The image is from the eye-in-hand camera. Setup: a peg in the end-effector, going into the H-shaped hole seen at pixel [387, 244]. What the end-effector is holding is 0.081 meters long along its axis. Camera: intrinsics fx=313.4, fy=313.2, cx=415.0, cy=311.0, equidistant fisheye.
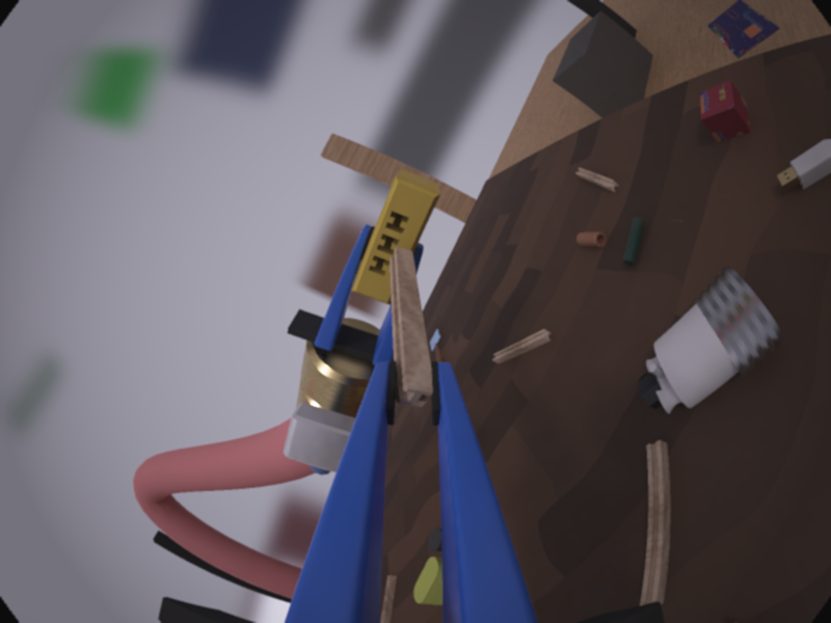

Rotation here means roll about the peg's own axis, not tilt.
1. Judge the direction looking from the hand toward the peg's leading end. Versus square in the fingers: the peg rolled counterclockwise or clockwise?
Clockwise
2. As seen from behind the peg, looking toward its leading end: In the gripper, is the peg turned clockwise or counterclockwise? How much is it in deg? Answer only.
Clockwise, 22°
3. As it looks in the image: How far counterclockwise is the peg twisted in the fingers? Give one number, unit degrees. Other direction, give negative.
-22
